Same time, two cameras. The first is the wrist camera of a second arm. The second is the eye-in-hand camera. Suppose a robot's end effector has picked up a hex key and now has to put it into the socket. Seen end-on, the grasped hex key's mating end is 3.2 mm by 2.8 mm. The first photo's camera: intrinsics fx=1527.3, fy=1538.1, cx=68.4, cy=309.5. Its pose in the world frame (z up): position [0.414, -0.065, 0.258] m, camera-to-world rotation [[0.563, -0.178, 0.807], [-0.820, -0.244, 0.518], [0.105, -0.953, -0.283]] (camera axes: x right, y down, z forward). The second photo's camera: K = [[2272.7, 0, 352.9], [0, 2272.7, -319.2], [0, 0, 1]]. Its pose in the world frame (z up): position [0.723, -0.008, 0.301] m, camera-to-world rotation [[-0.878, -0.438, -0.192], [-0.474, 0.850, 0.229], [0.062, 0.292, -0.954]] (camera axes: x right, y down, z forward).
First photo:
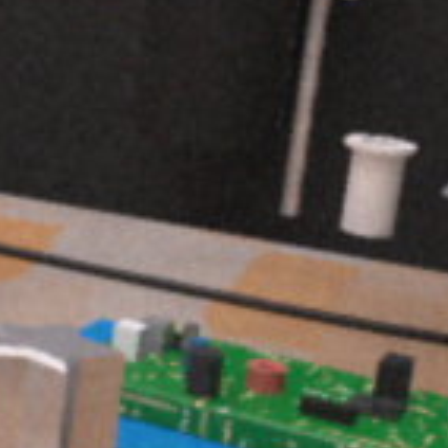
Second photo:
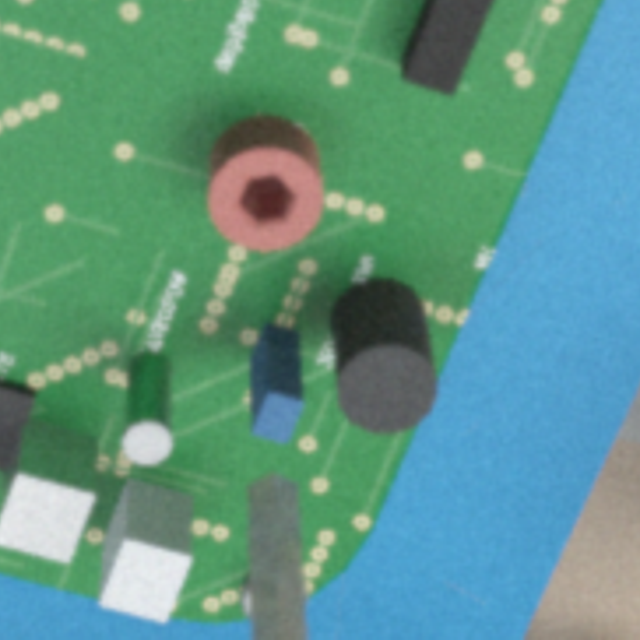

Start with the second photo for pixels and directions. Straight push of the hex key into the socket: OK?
No. Roll the hex key 21 deg clockwise, as seen from its tail end. Then push it straight in.
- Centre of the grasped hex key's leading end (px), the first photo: [288, 214]
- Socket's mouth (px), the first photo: [267, 365]
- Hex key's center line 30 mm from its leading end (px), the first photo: [311, 61]
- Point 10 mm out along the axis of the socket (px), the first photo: [274, 318]
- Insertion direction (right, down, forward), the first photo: [-0.11, 0.95, 0.28]
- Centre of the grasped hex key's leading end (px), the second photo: [272, 494]
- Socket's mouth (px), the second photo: [266, 200]
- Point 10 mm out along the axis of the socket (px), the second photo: [270, 281]
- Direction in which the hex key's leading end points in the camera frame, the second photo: [-0.06, -0.29, 0.95]
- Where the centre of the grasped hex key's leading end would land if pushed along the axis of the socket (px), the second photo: [259, 203]
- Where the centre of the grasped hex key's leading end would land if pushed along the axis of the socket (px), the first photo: [266, 364]
